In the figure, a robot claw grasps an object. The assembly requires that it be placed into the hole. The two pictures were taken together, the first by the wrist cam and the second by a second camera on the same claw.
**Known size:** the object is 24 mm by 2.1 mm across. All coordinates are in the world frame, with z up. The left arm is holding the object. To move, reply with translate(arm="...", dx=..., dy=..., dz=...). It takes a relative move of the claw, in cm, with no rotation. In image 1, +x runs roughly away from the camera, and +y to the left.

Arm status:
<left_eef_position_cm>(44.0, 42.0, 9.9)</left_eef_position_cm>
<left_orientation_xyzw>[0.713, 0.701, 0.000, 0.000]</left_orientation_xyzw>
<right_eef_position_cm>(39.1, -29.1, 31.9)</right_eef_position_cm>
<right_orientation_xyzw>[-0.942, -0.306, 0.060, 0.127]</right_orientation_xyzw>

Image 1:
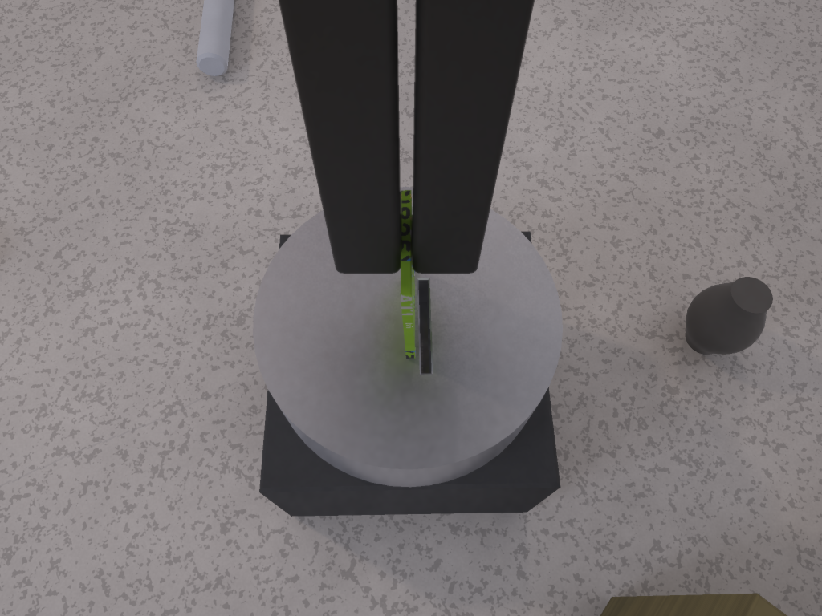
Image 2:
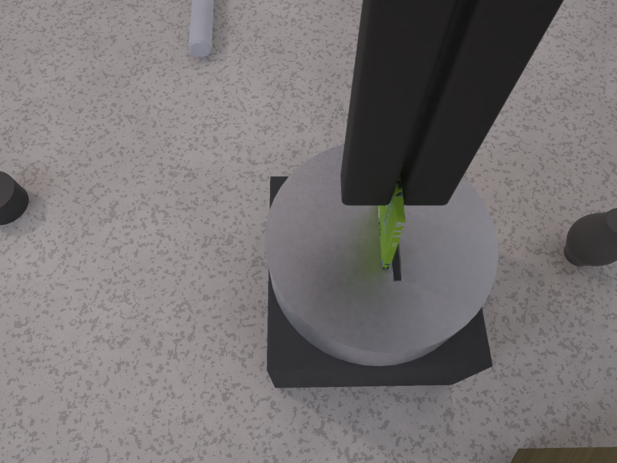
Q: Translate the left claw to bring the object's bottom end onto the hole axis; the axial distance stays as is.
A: translate(arm="left", dx=-0.3, dy=-0.3, dz=0.0)
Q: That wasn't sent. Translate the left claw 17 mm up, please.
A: translate(arm="left", dx=0.0, dy=0.0, dz=1.7)
